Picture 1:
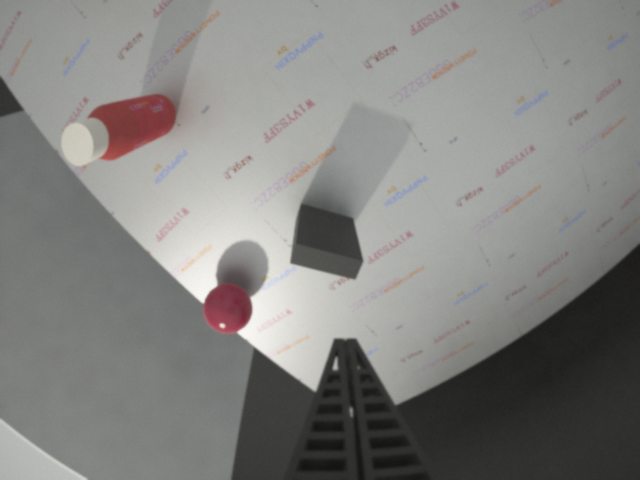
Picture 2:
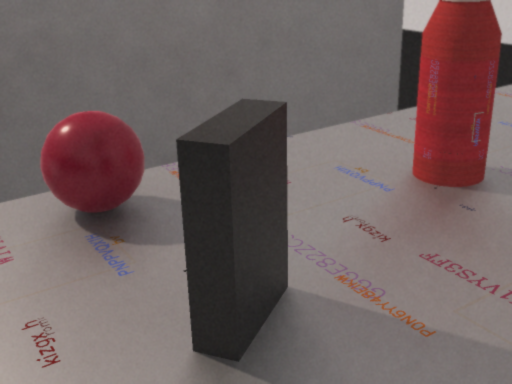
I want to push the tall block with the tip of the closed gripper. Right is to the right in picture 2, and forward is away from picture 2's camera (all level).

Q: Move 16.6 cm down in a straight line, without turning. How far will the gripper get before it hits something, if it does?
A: All the way
